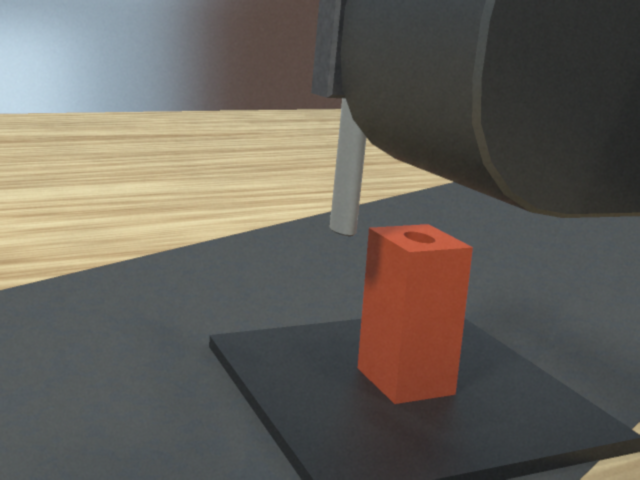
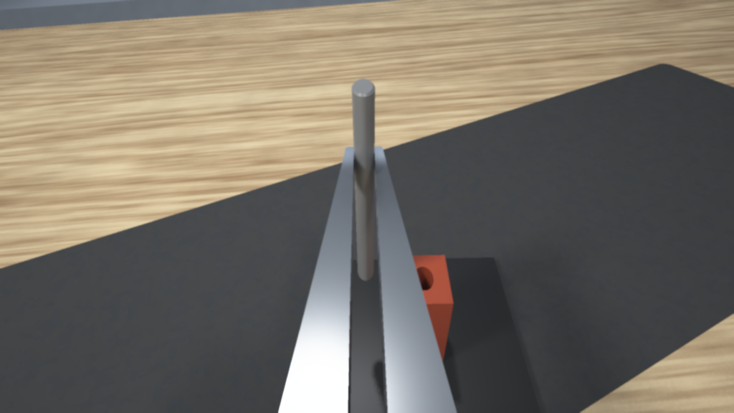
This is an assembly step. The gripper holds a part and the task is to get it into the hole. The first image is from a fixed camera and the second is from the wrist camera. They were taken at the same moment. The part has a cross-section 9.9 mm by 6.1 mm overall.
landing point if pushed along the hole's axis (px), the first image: (342, 239)
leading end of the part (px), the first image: (342, 231)
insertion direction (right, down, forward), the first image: [-0.06, 0.96, 0.28]
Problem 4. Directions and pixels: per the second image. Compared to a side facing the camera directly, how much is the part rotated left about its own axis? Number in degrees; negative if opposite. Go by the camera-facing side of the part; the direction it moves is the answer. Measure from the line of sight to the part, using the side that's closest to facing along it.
0
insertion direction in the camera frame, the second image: [0.04, 0.74, 0.67]
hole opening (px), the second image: (423, 278)
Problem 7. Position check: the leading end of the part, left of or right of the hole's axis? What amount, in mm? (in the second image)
left, 22.0 mm
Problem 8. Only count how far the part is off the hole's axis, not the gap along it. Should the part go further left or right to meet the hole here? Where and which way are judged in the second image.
right
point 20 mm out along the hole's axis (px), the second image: (426, 242)
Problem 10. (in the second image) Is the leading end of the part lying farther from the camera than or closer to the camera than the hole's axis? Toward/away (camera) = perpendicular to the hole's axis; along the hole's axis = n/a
farther
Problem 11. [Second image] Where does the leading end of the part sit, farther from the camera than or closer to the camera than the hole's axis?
farther
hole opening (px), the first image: (419, 237)
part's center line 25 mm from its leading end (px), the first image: (352, 135)
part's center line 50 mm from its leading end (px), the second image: (364, 163)
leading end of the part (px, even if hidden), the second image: (365, 271)
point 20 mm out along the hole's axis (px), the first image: (426, 164)
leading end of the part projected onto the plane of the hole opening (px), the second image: (365, 274)
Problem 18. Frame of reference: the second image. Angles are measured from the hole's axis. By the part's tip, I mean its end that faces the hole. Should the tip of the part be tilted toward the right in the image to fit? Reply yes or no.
yes
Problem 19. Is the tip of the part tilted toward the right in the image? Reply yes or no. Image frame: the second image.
no
